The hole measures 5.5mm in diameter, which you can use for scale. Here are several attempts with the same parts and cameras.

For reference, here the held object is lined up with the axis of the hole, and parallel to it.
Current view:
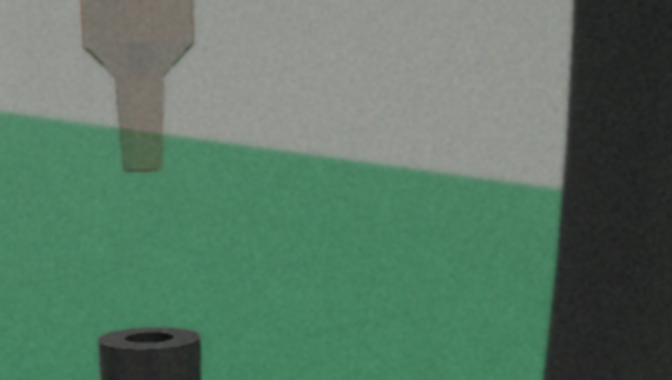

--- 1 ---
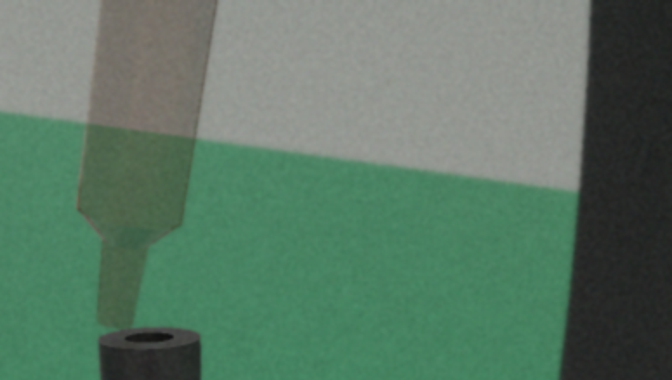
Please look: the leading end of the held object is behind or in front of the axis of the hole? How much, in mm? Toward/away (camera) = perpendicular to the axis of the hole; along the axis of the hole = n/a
2.0 mm behind
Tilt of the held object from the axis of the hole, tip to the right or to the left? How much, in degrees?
10° left
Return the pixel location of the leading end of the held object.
(114, 323)
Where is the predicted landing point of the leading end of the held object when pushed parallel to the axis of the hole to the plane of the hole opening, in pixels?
(114, 335)

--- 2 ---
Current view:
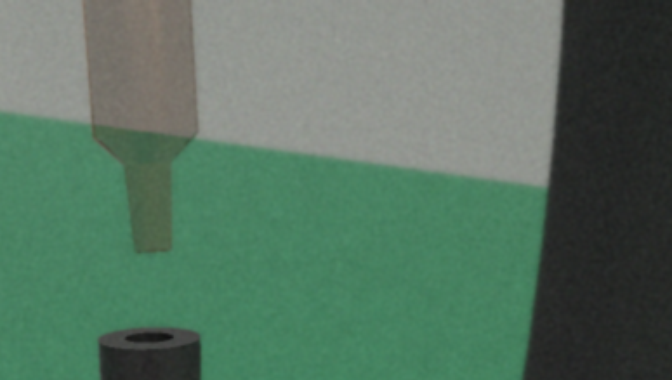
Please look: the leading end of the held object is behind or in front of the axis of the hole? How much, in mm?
2.3 mm behind
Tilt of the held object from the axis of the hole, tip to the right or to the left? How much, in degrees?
2° right
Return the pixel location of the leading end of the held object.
(153, 251)
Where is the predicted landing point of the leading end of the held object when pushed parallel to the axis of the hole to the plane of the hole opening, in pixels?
(156, 332)

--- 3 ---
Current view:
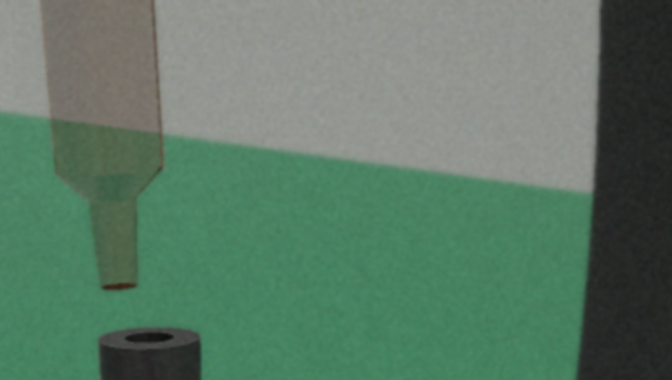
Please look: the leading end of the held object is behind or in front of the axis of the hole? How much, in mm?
0.0 mm
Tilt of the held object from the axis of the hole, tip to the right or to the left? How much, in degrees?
2° right
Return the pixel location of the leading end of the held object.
(119, 286)
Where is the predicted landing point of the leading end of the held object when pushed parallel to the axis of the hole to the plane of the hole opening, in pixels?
(121, 338)

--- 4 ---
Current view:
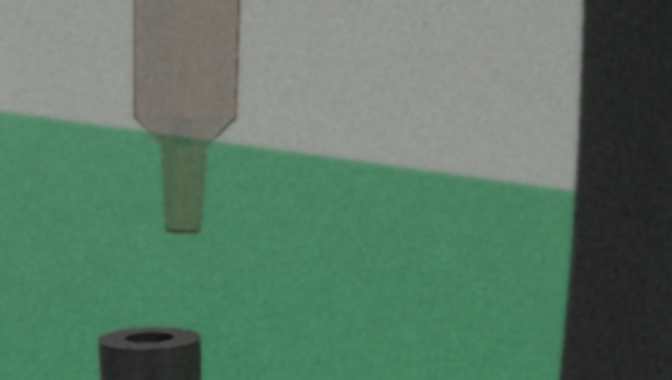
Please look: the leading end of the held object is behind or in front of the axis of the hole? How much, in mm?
6.3 mm behind
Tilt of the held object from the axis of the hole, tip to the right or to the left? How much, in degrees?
2° left
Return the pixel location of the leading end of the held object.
(183, 231)
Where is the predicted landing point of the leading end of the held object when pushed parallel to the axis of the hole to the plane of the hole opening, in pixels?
(185, 324)

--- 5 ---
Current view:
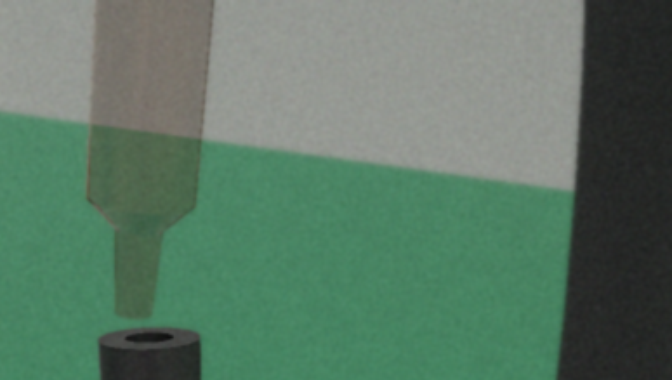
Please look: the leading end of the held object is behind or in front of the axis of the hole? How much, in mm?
0.5 mm in front
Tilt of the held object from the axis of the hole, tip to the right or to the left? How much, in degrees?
6° left
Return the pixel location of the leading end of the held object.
(133, 313)
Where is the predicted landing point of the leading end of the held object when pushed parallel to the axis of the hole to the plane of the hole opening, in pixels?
(134, 339)

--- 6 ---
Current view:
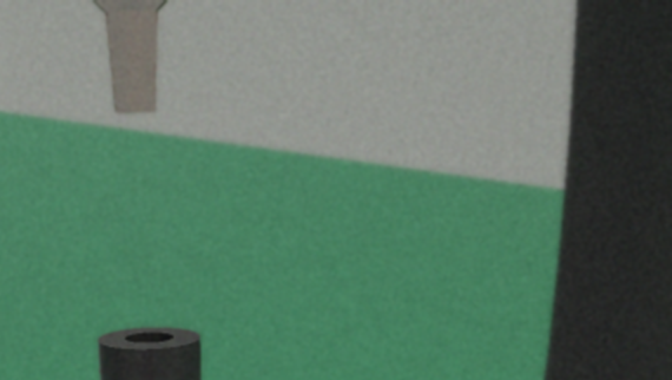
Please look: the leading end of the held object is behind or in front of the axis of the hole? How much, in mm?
3.2 mm in front
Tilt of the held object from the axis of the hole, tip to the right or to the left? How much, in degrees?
0°
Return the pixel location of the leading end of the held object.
(135, 113)
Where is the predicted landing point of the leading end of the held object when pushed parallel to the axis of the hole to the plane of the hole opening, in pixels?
(144, 344)

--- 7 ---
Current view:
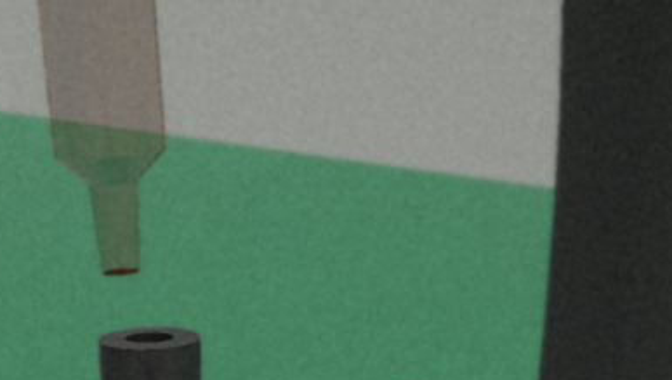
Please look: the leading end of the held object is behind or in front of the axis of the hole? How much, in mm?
2.1 mm in front
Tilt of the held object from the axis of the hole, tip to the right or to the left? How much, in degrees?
3° right
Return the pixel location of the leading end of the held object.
(121, 271)
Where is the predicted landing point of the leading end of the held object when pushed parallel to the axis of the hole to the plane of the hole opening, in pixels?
(124, 342)
